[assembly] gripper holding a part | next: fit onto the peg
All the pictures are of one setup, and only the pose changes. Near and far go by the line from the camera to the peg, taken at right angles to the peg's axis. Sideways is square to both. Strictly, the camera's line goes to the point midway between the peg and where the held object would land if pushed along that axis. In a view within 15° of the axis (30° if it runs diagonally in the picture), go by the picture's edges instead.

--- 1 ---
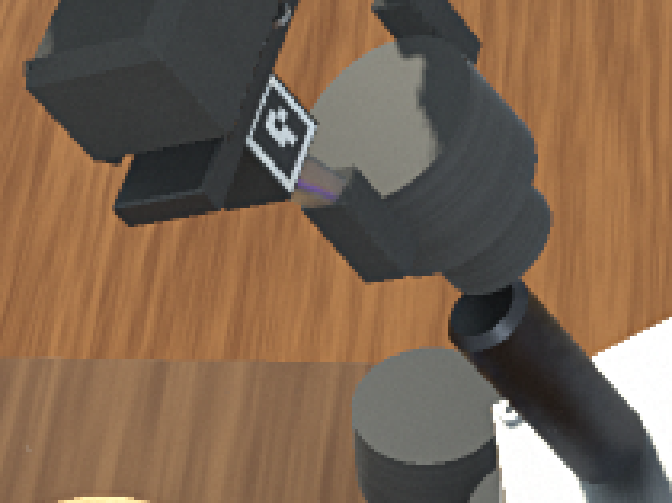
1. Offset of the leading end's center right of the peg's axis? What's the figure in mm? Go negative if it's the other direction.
10.5
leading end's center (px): (497, 240)
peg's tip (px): (482, 306)

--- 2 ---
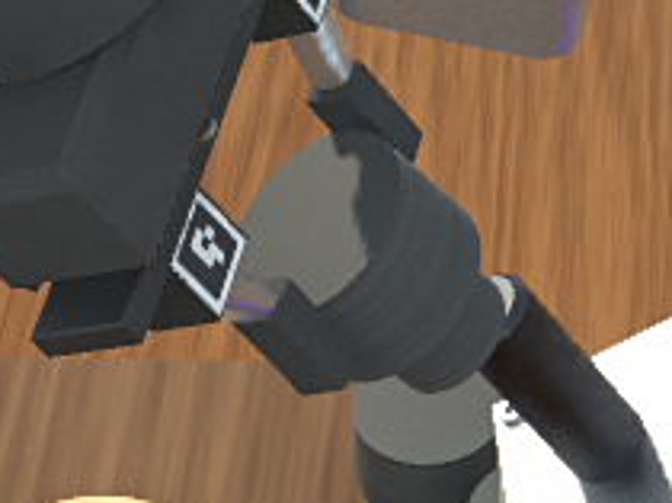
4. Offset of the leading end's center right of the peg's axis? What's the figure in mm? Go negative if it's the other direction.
-7.7
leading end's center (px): (451, 334)
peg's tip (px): (482, 306)

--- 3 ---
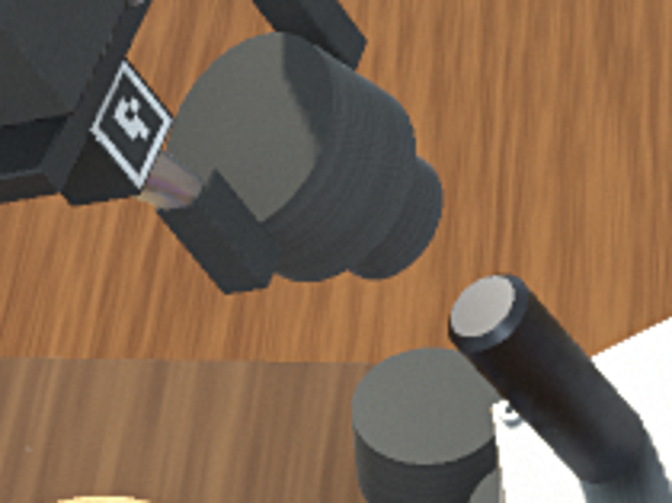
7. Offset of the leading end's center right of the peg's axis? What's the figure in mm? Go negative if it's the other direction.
-1.6
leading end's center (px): (390, 217)
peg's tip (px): (482, 306)

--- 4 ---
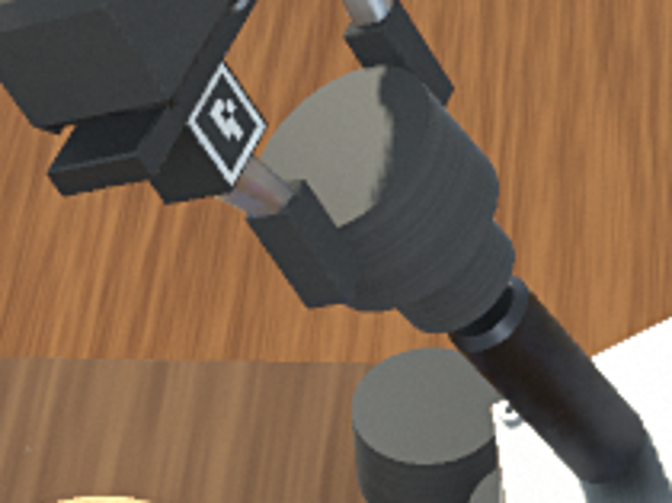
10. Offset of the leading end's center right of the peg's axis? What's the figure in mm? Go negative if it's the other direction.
0.1
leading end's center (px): (459, 279)
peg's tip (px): (482, 306)

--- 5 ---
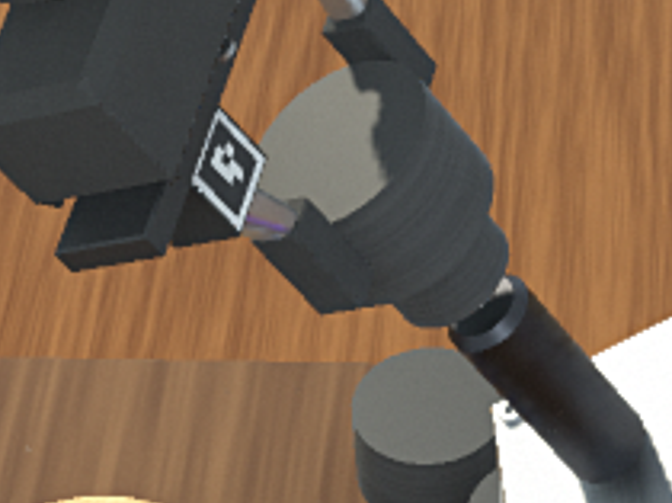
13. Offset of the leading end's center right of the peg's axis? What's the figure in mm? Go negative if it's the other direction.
0.0
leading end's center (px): (453, 274)
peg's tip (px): (482, 306)
